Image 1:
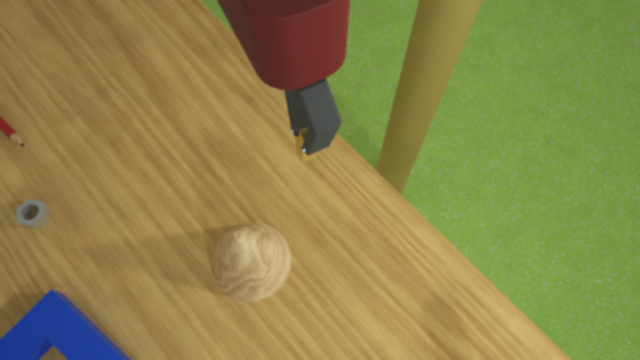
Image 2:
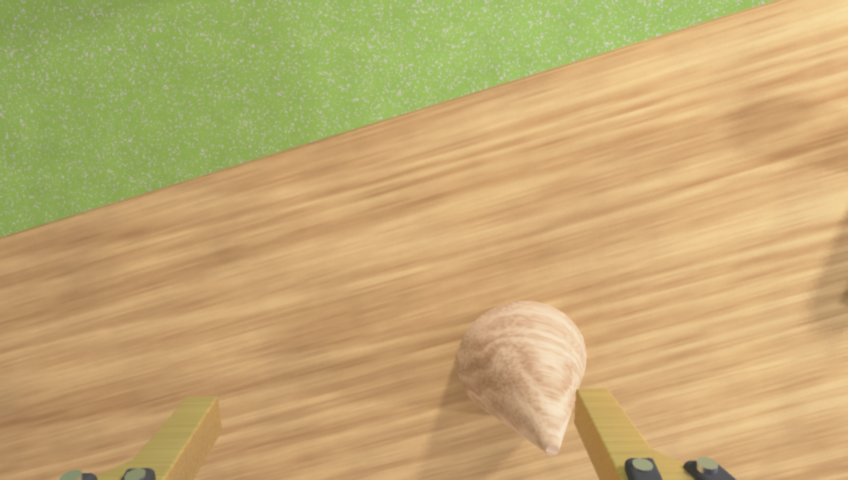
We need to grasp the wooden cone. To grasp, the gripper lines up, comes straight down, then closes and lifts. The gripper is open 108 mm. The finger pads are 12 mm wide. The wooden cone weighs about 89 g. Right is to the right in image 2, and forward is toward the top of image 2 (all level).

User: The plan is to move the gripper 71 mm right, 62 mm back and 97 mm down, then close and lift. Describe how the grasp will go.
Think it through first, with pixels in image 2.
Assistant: Open fingertips: [441, 413] and [659, 409]
Their height above the table: 62 mm
Way in: clear.
The fingers overlap it by 24 mm from their tips.
Width at the pads: 25 mm
Once gripped, the pads press on it about 25° from head-on.
Weight: about 89 g
Center of mass: [528, 380], 5 mm horizontally from the middle of where it's gripped
The pads can hold that.
Answer: It's held firmly, and lifts cleanly.

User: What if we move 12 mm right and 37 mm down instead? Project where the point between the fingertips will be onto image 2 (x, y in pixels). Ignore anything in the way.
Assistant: [434, 355]

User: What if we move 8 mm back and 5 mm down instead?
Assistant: [398, 425]

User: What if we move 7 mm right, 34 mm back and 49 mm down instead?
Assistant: [420, 418]

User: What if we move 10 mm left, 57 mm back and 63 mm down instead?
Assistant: [381, 446]
